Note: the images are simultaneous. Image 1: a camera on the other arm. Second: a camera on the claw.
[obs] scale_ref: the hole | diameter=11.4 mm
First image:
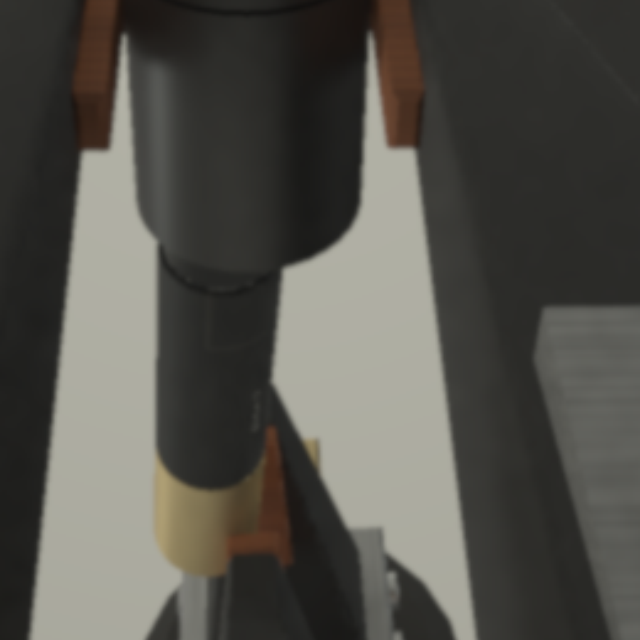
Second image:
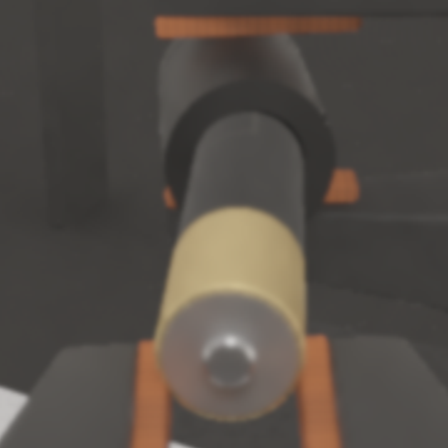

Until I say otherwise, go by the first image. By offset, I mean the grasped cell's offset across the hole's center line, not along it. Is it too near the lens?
No
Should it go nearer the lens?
Yes
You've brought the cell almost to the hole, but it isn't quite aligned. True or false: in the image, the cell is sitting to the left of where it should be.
True
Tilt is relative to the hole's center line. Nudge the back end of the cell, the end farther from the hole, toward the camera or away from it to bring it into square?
Toward the camera
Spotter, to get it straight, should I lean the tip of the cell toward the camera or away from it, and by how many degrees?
Away from the camera, 6.5°
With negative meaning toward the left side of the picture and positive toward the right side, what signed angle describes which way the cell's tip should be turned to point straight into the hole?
-3.1°
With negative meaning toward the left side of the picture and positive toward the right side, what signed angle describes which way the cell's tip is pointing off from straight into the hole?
+3.1°
